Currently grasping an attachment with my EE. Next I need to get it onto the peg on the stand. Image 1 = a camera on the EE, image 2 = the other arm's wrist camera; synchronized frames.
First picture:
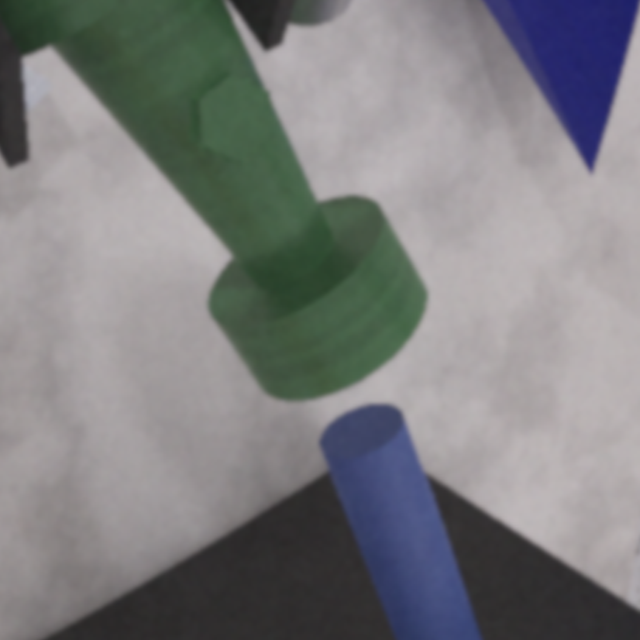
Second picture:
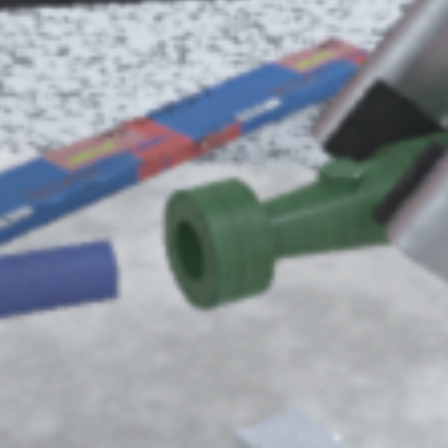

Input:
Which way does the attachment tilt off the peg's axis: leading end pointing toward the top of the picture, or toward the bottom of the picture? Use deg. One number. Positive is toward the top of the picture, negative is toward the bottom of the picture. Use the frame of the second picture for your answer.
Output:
-5
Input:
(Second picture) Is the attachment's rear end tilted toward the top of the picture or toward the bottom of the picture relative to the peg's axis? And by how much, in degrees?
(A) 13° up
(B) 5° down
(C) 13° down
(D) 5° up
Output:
D
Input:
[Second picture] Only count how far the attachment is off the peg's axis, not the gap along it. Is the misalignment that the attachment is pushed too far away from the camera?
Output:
No
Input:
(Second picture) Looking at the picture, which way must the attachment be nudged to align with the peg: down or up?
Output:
Down
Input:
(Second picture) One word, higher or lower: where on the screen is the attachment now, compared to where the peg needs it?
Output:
higher
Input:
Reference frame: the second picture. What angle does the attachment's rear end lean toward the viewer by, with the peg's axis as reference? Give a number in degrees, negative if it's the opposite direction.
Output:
-9
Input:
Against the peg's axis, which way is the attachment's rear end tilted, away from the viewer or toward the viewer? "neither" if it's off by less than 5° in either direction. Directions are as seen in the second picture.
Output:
Away
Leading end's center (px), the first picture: (341, 333)
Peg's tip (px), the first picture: (361, 429)
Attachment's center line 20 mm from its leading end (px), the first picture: (249, 188)
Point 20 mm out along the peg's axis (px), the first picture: (303, 281)
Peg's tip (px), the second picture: (111, 269)
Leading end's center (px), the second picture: (189, 251)
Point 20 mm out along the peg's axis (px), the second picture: (225, 250)
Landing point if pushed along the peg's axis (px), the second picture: (113, 263)
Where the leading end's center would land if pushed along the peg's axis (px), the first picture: (377, 429)
